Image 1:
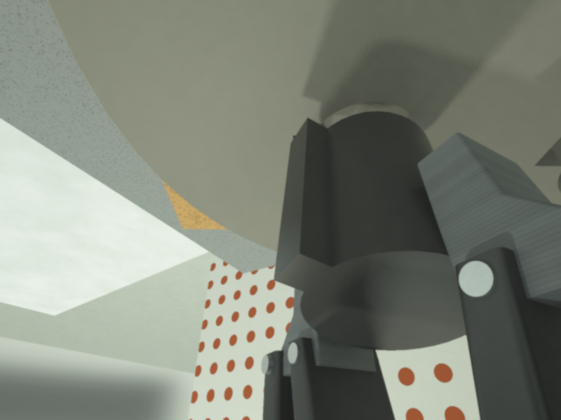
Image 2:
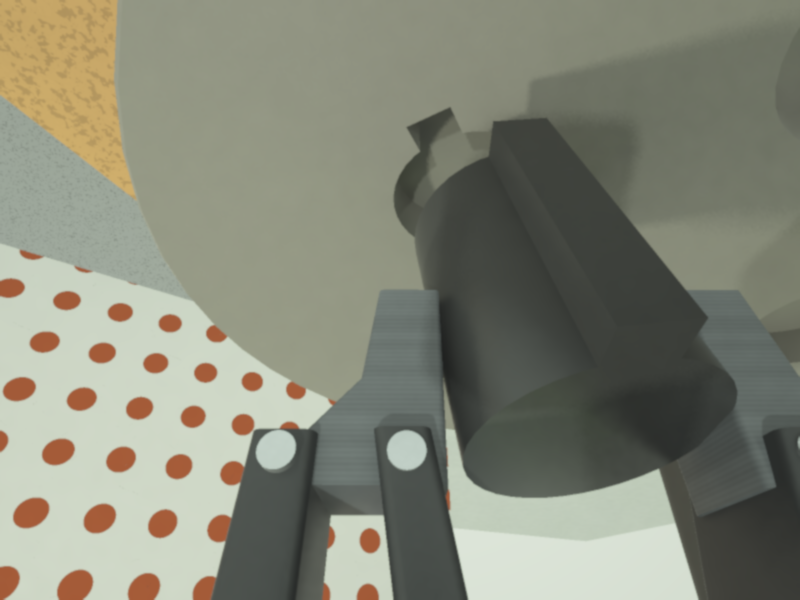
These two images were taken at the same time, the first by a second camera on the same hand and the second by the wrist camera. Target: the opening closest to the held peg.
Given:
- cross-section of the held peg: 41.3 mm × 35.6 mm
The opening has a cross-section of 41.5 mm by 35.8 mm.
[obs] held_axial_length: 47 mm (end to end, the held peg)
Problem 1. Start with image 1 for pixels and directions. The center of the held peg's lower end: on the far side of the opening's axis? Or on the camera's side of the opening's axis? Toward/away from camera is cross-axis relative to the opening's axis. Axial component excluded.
camera's side

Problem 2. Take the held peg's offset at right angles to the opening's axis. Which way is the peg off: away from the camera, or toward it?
toward

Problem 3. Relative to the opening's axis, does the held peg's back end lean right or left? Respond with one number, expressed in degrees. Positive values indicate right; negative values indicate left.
-1

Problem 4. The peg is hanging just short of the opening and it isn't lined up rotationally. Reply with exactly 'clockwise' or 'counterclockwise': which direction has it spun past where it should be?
clockwise

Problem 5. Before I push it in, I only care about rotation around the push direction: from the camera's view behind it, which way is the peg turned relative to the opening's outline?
Clockwise

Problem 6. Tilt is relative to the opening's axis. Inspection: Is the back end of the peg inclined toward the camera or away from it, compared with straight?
The back end is inclined 11° toward the camera.

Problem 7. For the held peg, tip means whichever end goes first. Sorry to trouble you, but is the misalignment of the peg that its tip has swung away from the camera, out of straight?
Yes
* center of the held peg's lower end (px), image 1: (367, 167)
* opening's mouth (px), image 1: (362, 147)
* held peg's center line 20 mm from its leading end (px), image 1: (375, 214)
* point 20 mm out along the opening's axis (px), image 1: (371, 193)
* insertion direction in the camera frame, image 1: [0.01, -0.81, 0.59]
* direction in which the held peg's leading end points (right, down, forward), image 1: [0.09, -0.69, 0.72]
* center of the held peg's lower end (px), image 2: (500, 232)
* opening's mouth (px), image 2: (470, 199)
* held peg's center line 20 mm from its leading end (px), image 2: (531, 301)
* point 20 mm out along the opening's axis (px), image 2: (478, 265)
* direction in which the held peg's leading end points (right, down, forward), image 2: [-0.11, -0.70, 0.71]
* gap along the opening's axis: 15.0 mm
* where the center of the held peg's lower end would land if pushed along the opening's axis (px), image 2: (492, 184)
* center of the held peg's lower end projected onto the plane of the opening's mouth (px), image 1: (360, 133)
